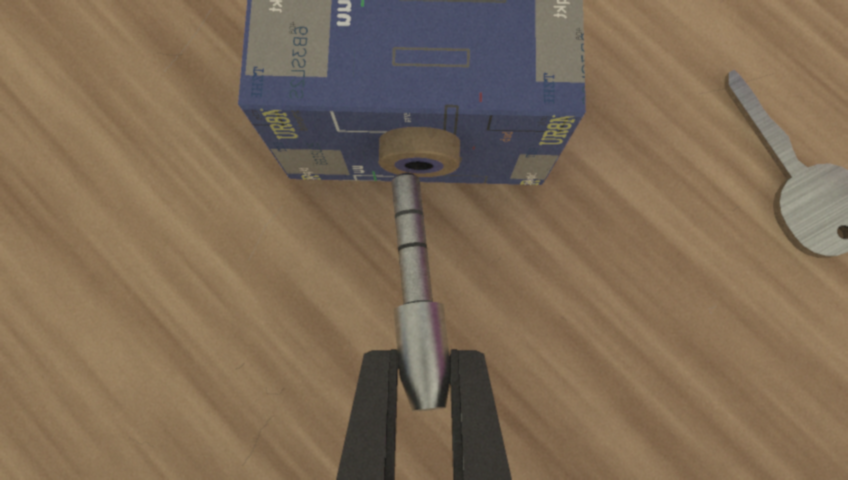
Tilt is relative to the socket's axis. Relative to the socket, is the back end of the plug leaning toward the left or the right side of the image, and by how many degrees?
Toward the right side, 7 degrees
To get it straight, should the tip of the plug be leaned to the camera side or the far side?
Lean it 6° to the camera side.
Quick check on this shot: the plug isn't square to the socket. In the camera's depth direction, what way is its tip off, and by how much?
Away from the camera, 6°
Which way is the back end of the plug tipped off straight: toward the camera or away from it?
The back end is tipped toward the camera.
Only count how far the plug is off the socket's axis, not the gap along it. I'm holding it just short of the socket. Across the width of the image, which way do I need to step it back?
To the right.
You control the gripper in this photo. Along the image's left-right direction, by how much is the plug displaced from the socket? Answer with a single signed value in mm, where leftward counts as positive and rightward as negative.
+3.0 mm
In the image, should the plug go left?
No
